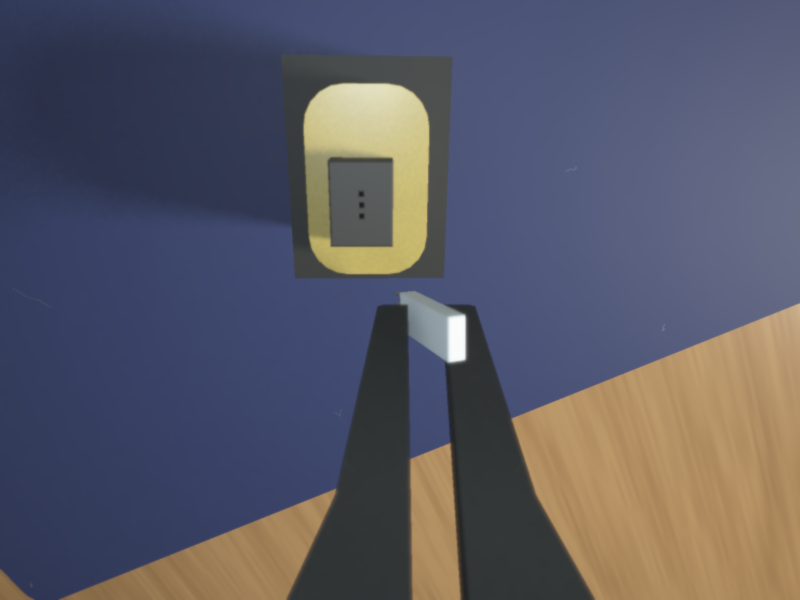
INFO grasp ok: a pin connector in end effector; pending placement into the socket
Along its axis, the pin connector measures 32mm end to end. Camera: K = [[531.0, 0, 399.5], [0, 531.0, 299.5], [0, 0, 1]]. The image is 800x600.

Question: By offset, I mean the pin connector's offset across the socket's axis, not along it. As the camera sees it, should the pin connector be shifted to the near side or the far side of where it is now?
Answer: the near side
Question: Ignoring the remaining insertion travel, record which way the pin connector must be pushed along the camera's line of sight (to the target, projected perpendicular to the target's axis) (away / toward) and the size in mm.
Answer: Toward, 23 mm
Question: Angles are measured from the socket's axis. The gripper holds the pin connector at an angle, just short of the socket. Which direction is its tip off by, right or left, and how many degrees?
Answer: Left, 19 degrees
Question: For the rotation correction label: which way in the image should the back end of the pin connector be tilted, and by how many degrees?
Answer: Left, 19°
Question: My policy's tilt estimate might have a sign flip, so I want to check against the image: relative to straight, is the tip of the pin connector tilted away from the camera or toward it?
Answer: The tip is tilted away from the camera.
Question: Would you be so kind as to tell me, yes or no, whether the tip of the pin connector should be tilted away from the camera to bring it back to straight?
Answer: No
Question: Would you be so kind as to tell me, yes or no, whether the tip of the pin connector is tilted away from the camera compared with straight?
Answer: Yes
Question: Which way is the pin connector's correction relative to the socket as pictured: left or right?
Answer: Left
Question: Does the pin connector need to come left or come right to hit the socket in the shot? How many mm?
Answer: Left, 8 mm
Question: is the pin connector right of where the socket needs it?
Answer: yes
